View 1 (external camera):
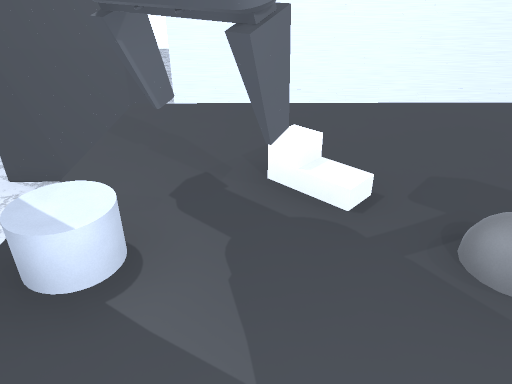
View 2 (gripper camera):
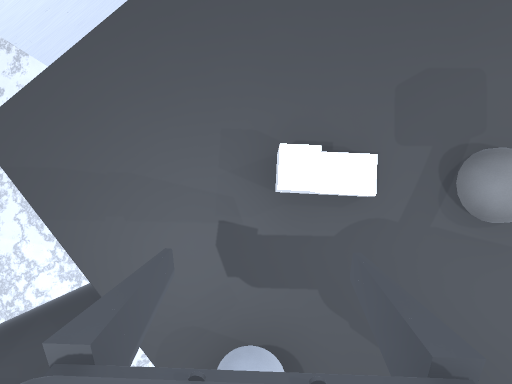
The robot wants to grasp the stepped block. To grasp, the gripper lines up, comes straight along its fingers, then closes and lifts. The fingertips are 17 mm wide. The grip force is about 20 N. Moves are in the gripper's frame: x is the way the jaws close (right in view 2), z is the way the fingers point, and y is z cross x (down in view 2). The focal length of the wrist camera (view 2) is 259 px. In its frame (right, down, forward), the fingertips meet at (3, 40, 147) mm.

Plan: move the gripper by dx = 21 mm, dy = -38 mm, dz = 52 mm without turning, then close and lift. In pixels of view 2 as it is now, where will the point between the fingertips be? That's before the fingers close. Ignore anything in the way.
(292, 176)

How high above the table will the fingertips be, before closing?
22 mm

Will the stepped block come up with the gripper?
Yes.

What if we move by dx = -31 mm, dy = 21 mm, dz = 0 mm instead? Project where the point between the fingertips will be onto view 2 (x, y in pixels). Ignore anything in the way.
(209, 291)

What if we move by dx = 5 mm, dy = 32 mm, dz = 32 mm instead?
(268, 276)
